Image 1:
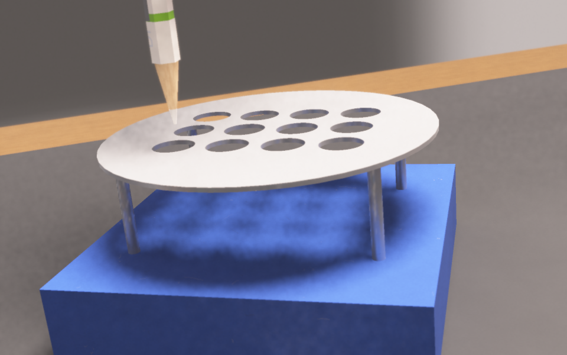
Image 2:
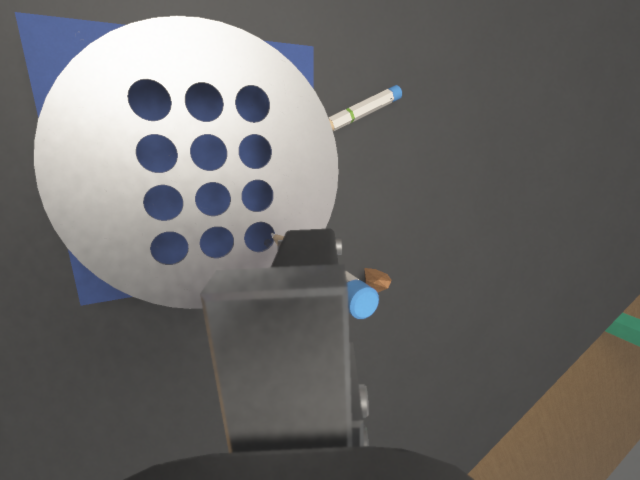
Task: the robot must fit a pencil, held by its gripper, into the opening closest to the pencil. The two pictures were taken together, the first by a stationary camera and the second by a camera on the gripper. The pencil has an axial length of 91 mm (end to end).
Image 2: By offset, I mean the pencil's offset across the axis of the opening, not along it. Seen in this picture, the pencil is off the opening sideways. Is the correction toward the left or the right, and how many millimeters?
Toward the left, 3.9 mm
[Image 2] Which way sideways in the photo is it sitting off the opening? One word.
right
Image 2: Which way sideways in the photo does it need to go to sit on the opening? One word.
left
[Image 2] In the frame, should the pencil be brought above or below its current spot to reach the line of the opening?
Below
